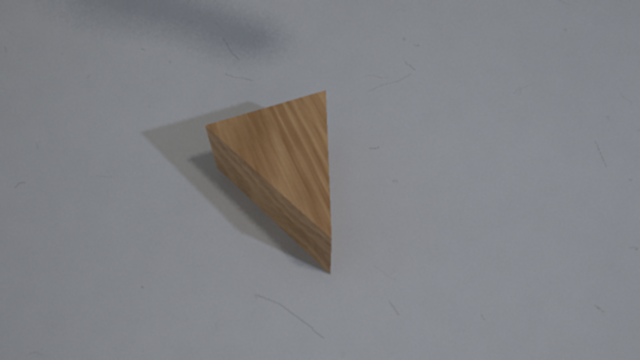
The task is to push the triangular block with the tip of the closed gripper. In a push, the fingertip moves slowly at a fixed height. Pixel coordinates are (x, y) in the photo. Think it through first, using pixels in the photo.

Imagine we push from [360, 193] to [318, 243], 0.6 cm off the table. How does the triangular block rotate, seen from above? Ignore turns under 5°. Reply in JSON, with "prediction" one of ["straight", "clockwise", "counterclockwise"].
Center of mass: [287, 167]
Looking along the push, its line passes 3.6 cm left of the center of mass.
Pushing on the left turns it clockwise.
Answer: {"prediction": "clockwise"}
